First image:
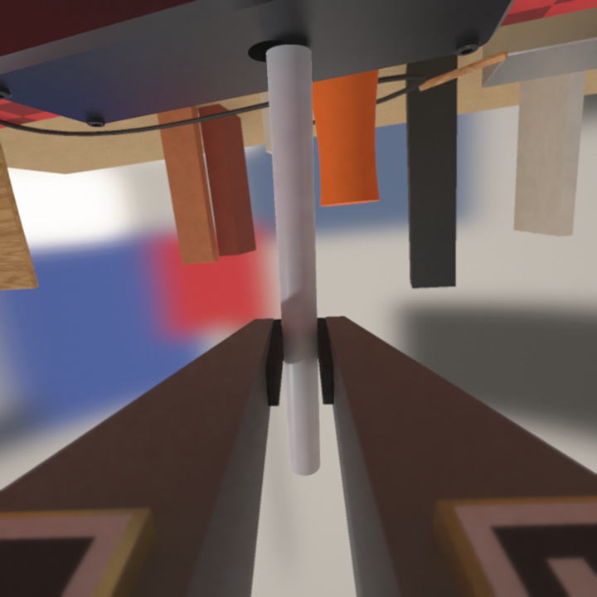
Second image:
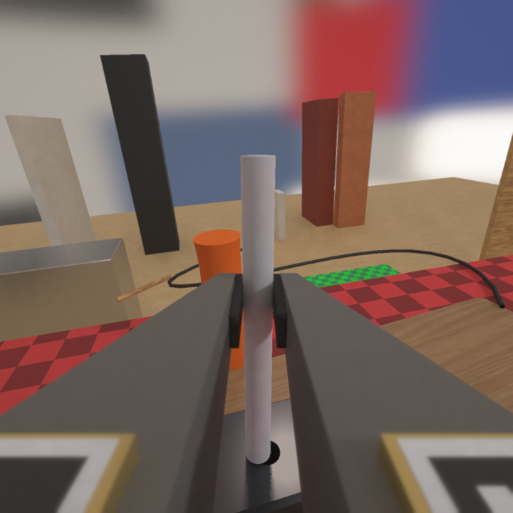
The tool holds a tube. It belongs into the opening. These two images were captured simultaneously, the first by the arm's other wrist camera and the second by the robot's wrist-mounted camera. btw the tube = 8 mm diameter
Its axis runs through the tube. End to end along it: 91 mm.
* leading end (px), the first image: (288, 53)
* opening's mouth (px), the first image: (271, 51)
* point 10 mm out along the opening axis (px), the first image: (277, 113)
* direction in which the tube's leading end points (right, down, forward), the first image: [-0.04, -0.95, -0.32]
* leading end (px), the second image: (257, 452)
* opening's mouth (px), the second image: (267, 452)
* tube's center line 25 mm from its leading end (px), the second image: (257, 389)
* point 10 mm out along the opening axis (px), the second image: (266, 431)
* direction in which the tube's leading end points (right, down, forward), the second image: [0.00, 0.95, 0.32]
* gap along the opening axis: 0.5 mm
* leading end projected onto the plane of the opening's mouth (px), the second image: (258, 453)
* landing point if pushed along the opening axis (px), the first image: (288, 49)
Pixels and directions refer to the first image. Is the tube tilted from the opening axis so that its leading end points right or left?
right
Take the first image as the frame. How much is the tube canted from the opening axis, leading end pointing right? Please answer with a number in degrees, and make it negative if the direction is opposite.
+3
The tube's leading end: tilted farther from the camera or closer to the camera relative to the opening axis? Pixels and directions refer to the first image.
closer
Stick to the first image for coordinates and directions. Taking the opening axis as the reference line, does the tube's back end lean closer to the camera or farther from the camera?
farther
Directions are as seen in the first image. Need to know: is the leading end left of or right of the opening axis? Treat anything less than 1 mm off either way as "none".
right
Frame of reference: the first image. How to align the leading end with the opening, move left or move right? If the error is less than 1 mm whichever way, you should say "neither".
left
